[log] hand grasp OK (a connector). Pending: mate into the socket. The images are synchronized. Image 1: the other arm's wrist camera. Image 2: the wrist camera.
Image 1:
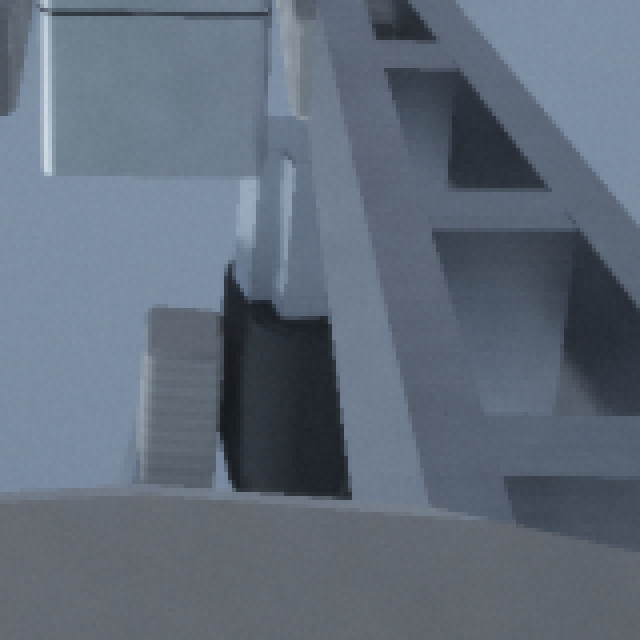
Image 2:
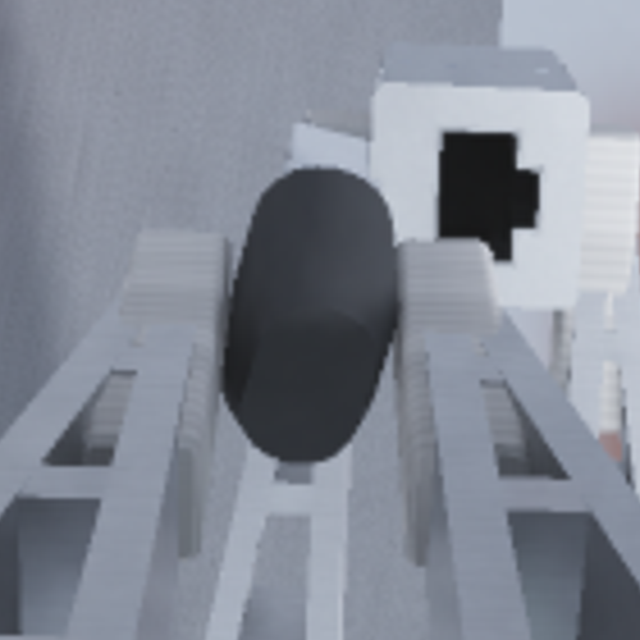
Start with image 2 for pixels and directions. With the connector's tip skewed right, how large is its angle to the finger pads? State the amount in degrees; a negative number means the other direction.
0

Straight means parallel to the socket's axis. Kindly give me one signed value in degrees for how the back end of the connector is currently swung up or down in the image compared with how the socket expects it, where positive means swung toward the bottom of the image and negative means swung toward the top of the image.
+12°

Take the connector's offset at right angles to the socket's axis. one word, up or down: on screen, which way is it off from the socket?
up

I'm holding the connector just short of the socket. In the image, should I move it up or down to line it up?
down

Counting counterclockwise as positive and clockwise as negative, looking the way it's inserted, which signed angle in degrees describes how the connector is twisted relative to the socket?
-14°
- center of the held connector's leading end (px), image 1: [308, 138]
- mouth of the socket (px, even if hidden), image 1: [153, 109]
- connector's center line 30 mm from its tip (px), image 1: [282, 432]
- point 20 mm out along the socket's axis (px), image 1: [151, 284]
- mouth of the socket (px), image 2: [476, 196]
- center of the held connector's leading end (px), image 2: [314, 188]
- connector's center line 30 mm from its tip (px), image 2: [309, 346]
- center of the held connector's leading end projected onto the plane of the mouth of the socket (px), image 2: [317, 181]
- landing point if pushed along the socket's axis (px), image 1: [310, 107]
